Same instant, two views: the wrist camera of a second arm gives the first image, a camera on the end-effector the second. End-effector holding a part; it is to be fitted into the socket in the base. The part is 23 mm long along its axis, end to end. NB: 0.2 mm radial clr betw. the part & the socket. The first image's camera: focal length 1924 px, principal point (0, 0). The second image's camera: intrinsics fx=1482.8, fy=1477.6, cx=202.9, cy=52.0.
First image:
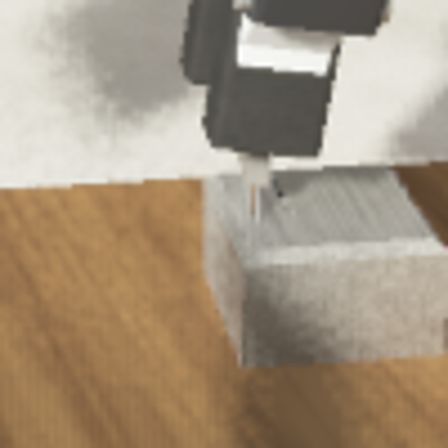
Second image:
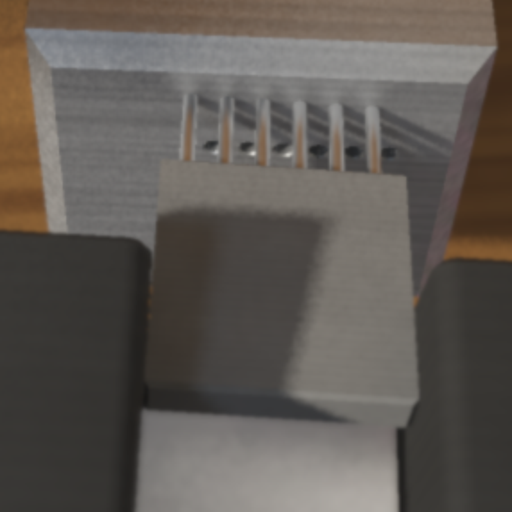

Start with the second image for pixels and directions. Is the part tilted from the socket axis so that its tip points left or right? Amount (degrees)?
0.0°

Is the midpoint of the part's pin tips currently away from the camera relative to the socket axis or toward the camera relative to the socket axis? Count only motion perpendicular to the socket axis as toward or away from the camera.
toward

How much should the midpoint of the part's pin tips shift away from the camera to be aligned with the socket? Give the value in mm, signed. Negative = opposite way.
5.6
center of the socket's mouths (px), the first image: (282, 197)
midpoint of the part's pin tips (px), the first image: (250, 203)
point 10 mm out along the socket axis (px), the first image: (283, 139)
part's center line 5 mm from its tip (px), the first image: (250, 174)
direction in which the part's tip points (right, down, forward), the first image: [0.03, 0.95, 0.32]
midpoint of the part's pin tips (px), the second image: (281, 104)
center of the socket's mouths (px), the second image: (300, 150)
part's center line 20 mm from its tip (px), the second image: (279, 359)
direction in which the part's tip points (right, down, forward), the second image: [0.04, -0.76, 0.65]
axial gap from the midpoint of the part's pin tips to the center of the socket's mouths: 0.1 mm
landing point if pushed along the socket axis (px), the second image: (281, 102)
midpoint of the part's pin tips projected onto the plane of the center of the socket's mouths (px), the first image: (250, 204)
